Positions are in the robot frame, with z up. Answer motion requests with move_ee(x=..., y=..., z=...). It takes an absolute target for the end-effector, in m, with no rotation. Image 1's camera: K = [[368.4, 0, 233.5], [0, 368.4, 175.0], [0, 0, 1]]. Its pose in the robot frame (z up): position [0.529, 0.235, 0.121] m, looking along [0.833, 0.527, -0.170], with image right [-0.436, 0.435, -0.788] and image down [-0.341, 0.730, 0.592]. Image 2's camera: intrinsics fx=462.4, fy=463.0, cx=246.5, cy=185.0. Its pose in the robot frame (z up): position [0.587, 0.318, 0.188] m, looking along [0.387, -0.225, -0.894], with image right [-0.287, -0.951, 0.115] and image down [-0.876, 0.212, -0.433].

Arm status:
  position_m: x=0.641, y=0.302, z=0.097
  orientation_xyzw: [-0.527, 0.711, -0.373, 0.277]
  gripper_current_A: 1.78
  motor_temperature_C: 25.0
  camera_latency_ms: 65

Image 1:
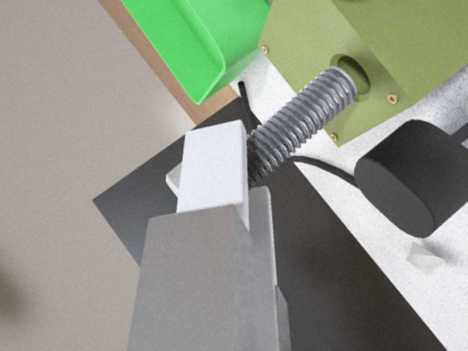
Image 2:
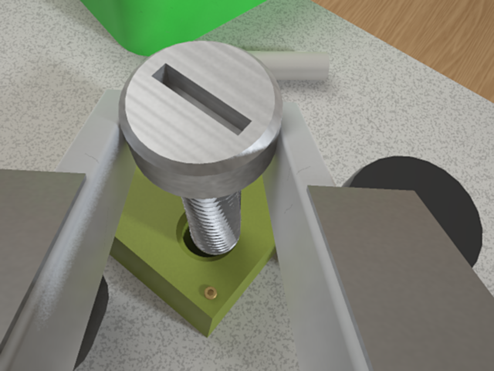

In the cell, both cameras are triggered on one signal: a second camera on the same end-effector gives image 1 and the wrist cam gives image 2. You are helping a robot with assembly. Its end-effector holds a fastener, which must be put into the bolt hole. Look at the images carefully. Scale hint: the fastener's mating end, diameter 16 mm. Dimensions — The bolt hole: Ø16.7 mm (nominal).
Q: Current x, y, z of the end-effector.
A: x=0.641, y=0.302, z=0.097
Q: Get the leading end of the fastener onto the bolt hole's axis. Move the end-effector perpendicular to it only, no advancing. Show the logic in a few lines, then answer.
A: Now at x=0.641, y=0.302, z=0.097
Move by x=0.003, y=0.002, z=0.000
x: 0.641 + 0.003 = 0.644
y: 0.302 + 0.002 = 0.304
z: 0.097 + 0.000 = 0.097
Answer: move_ee(x=0.644, y=0.304, z=0.097)
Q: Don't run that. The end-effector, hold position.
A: move_ee(x=0.641, y=0.302, z=0.097)
